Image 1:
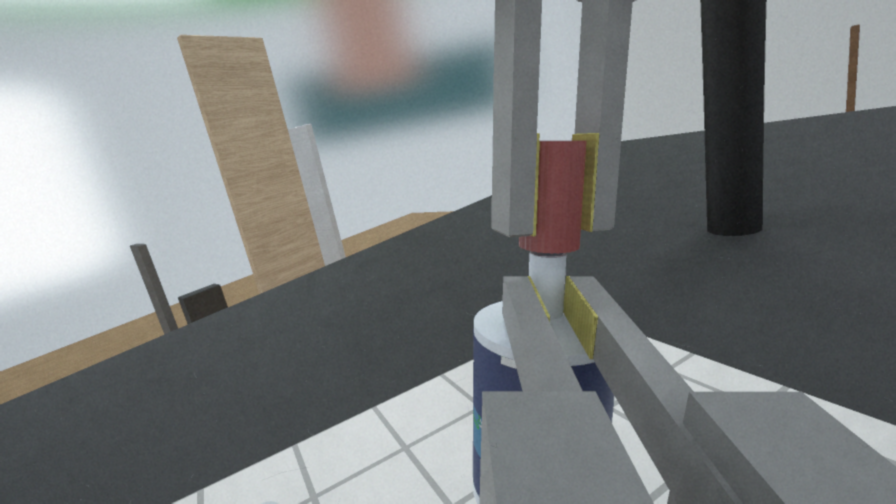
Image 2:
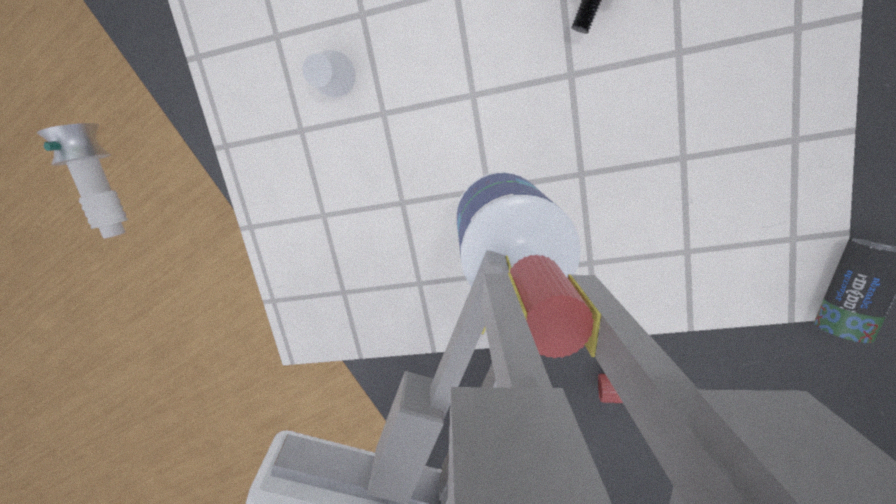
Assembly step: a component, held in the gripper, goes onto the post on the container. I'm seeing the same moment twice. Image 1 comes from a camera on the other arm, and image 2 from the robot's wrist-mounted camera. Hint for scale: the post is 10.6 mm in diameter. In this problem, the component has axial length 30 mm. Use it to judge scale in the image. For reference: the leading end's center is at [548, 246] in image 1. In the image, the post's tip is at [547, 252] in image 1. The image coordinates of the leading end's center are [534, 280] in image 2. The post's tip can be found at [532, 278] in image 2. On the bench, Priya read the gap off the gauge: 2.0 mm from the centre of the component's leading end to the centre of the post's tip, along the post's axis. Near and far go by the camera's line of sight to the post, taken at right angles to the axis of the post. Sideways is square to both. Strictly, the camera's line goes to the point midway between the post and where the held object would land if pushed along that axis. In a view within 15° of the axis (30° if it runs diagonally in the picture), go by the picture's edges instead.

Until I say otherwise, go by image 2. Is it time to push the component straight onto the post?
Yes. It's lined up and straight, so guide it straight on.
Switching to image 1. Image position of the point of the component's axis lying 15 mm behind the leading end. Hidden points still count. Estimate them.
[551, 194]
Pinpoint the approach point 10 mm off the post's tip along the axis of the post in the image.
[549, 219]
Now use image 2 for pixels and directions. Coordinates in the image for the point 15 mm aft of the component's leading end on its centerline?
[545, 301]
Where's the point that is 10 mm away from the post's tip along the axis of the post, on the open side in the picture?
[539, 290]
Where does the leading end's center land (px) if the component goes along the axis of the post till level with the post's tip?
[533, 278]
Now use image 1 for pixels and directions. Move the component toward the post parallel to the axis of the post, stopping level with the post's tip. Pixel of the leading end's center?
[548, 252]
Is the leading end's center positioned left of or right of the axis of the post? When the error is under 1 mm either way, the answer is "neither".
neither
